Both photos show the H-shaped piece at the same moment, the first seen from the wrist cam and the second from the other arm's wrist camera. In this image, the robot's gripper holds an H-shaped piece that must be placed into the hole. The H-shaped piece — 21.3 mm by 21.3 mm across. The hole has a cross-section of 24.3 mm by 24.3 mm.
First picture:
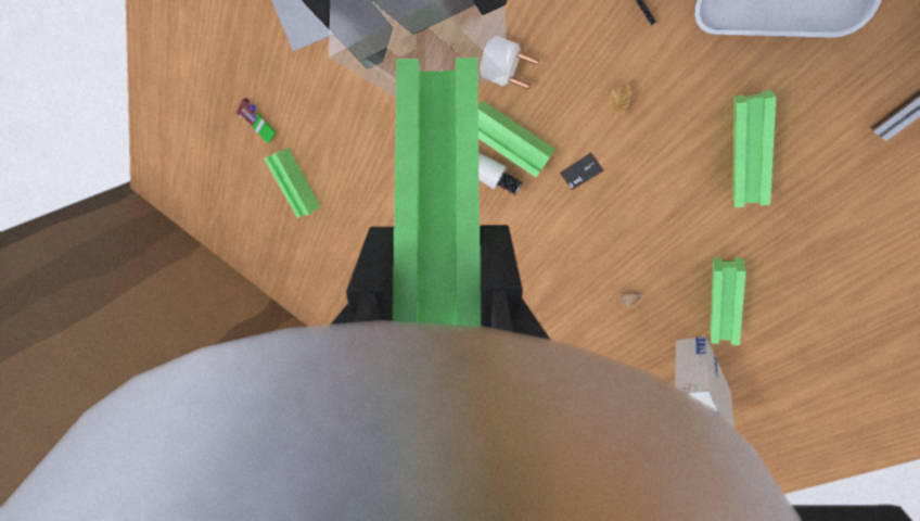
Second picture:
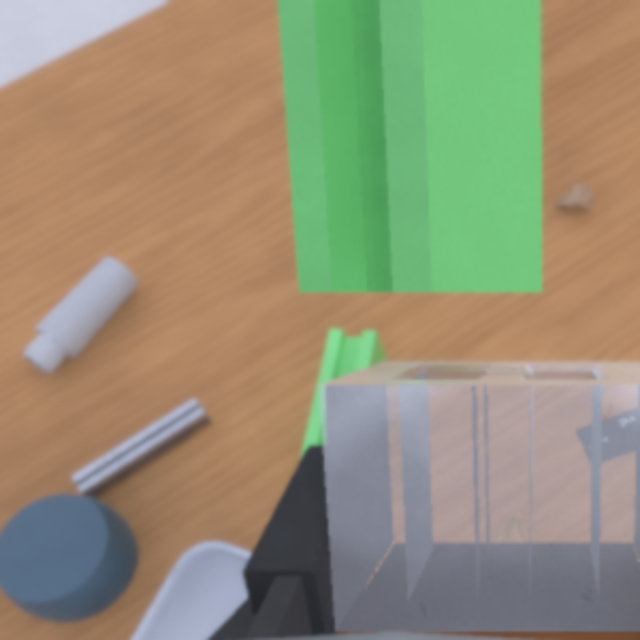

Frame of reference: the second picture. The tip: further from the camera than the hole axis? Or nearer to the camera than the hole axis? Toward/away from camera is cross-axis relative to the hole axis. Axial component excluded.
Nearer
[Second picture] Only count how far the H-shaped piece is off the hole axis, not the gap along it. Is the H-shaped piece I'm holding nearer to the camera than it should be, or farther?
It's nearer than it should be.
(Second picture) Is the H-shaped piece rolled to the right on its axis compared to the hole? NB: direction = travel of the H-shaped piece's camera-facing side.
No
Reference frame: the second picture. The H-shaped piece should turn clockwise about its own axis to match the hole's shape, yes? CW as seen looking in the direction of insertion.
No
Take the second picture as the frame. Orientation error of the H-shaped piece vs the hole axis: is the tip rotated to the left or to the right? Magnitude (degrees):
0 deg
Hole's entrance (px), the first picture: (421, 66)
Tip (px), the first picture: (439, 80)
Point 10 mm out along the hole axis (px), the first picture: (421, 96)
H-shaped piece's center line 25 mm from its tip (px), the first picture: (438, 164)
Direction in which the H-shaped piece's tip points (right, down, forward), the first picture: [0.00, -0.99, 0.13]
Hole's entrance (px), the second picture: (505, 371)
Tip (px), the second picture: (423, 292)
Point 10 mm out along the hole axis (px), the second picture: (504, 293)
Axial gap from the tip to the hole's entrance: 10.1 mm
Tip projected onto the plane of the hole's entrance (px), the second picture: (426, 373)
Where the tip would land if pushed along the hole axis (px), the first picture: (438, 47)
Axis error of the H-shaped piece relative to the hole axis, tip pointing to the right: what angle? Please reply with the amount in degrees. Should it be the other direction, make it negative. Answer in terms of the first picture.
0
